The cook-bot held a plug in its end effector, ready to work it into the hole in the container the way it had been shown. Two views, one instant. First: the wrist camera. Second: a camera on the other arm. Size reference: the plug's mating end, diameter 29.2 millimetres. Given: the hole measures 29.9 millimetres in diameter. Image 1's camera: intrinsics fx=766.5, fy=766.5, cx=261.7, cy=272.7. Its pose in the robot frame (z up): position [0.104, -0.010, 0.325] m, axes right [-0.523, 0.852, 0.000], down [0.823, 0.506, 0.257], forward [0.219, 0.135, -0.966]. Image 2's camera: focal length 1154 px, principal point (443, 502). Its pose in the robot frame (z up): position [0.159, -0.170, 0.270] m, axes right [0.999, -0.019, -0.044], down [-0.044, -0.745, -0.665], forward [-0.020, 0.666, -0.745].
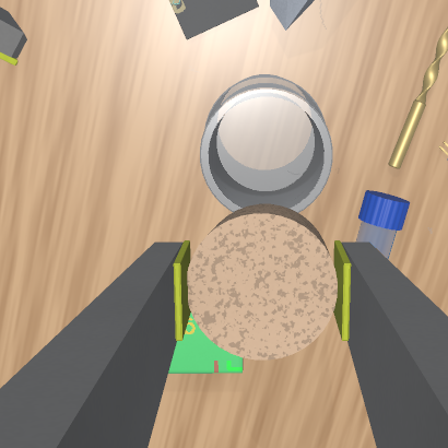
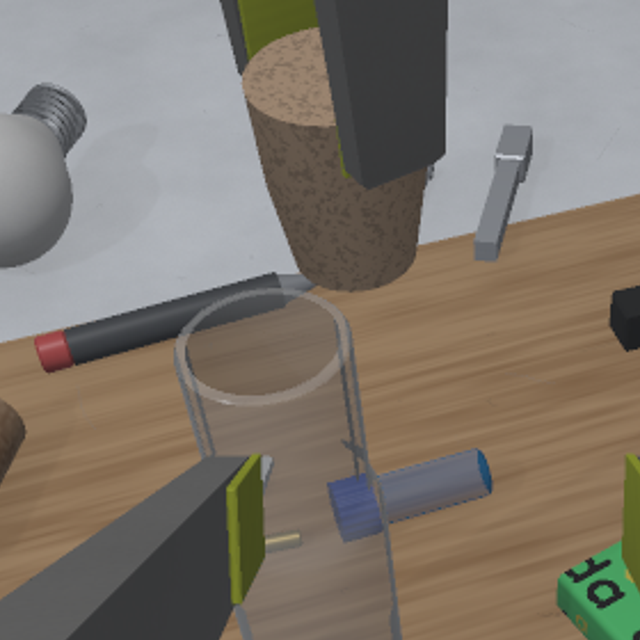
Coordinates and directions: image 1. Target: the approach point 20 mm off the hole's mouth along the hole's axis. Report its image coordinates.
(266, 165)

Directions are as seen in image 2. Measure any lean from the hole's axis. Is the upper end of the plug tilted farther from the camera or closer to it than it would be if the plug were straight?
closer

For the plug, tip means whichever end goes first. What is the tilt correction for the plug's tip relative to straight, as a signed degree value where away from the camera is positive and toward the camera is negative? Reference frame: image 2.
-3°

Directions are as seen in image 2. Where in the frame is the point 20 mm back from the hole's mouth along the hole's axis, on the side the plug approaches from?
(244, 256)

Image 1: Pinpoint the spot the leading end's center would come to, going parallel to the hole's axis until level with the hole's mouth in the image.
(268, 240)

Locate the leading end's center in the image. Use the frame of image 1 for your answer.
(268, 250)

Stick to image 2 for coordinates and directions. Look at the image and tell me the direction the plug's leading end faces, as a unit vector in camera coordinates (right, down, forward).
[0.04, 0.63, 0.78]

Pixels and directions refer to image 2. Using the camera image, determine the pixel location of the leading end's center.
(355, 251)

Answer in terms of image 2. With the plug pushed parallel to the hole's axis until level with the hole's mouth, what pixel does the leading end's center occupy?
(361, 298)

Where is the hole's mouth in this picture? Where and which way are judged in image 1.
(266, 156)

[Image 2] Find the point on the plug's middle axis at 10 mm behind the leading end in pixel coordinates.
(350, 208)

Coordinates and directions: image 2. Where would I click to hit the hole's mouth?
(262, 342)

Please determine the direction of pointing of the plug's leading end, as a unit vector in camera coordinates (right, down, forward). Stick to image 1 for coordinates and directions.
[0.05, -0.24, 0.97]

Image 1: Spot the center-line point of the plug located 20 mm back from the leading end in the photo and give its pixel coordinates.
(265, 268)

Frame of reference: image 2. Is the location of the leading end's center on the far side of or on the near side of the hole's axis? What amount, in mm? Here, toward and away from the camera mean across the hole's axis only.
9 mm to the far side

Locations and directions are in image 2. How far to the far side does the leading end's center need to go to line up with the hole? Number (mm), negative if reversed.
-9

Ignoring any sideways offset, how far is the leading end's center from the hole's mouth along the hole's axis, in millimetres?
11 mm
